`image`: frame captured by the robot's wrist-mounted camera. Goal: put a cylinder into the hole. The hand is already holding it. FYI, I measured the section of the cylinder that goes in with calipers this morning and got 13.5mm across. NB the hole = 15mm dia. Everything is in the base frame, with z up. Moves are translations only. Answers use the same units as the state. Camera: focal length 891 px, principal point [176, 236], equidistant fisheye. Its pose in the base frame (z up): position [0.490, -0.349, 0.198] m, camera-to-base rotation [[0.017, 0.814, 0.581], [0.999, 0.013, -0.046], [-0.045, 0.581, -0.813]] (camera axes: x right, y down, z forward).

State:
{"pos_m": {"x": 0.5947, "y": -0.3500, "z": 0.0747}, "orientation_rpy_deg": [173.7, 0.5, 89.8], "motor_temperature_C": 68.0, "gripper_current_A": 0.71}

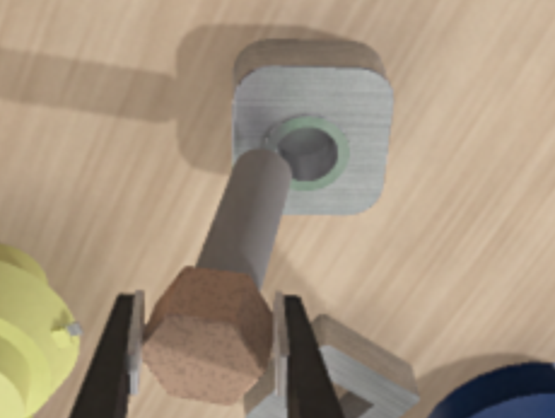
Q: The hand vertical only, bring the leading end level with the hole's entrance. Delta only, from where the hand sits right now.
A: {"x": 0.0000, "y": 0.0000, "z": -0.0096}
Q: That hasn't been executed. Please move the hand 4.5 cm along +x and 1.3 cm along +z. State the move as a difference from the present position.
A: {"x": 0.0450, "y": 0.0000, "z": 0.0130}
